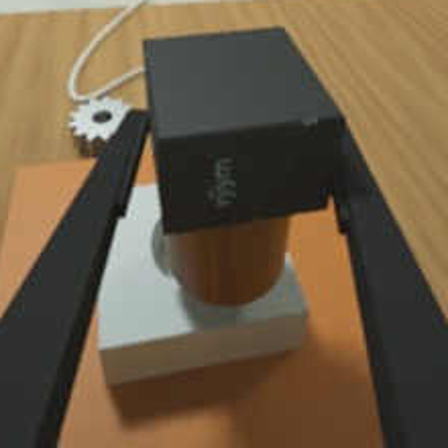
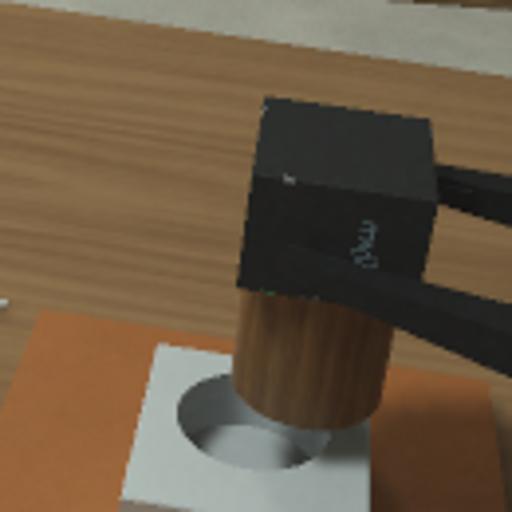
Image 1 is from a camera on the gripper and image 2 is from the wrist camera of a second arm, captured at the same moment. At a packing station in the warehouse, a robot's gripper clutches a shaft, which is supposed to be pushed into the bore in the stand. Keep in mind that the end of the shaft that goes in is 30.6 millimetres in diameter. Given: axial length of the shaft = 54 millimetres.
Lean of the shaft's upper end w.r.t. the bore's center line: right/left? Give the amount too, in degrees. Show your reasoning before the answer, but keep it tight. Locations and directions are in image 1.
Bottom at (225, 246)
50 mm back along its center line: (231, 89)
If it were straight, that would be at (236, 90)
The difference has a component of 5.8 px left
At about 5.01 px/mm, that's 5.8 / 5.01 = 1.2 mm
Its upper end leans asin(1.2 / 50) = 1° that way, so its bottom points right
Answer: Left, 1°
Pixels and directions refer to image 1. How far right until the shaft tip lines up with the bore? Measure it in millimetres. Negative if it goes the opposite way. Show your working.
Bottom at (225, 246), bore at (206, 239)
Gap along the axis ≈ 9.3 mm
Pushed straight in, it lands at (223, 268)
Its miss has a component of 18.9 px right
Scale that way ≈ 3.66 px/mm
Offset = 18.9 / 3.66 = 5.2 mm
Answer: -5.2
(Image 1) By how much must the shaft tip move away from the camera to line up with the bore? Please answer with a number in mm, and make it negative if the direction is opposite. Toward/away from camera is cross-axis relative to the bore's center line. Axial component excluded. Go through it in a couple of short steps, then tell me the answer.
Image 1: bottom at (225, 246), bore at (206, 239)
Image 2: bottom at (306, 381), bore at (252, 419)
Let g be the gap along the axis, d the offset away from image 1's camera, and s the offset to the right in image 1
s ≈ 5.2 mm
In image 1 it looks -1.5 mm out along the axis: 0.58 g + 0.81 d - 0.03 s = -1.5
In image 2 it looks 9.3 mm out along the axis: 0.8 g + 0.14 d + 0.58 s = 9.3
Solving: g = 9.3 mm, d = -8.3 mm
Answer: 8.3
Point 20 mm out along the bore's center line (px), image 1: (208, 190)
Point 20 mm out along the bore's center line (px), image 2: (266, 337)
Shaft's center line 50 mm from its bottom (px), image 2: (343, 164)
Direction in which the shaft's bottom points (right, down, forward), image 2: [-0.09, 0.89, 0.44]
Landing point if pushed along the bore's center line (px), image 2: (299, 418)
